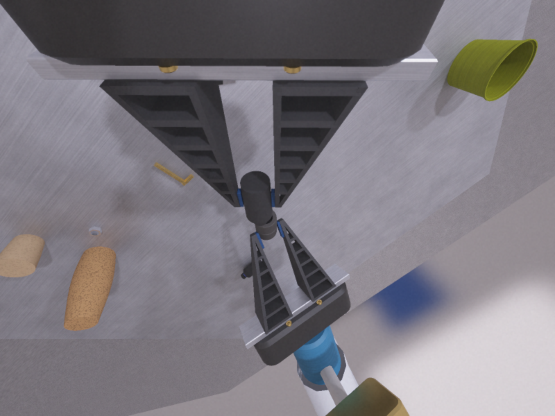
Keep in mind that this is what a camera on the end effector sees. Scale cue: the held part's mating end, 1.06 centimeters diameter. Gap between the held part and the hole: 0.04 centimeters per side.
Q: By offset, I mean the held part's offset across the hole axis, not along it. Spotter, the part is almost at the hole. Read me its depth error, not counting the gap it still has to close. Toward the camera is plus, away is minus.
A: +2.3 mm

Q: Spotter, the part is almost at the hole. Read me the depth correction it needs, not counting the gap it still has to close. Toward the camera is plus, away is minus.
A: -2.3 mm

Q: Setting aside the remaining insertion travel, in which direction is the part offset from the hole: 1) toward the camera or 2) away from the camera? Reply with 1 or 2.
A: 1

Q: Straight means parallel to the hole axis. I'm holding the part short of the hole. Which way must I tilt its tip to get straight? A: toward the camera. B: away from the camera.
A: B

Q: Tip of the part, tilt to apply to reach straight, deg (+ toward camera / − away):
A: -2°

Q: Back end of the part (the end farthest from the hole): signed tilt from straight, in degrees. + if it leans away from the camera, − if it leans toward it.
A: 2°

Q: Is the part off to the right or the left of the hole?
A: It's off to the left.
